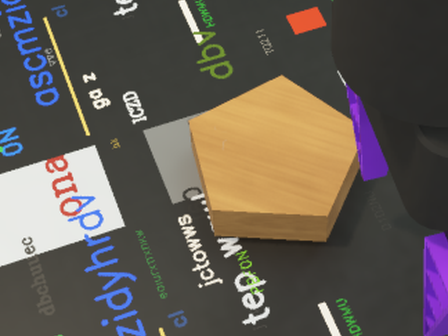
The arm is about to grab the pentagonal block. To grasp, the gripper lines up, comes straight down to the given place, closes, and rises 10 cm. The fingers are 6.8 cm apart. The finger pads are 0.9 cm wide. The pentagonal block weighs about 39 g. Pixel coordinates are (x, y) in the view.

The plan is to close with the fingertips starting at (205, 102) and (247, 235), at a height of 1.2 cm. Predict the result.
It's held firmly, and lifts cleanly.
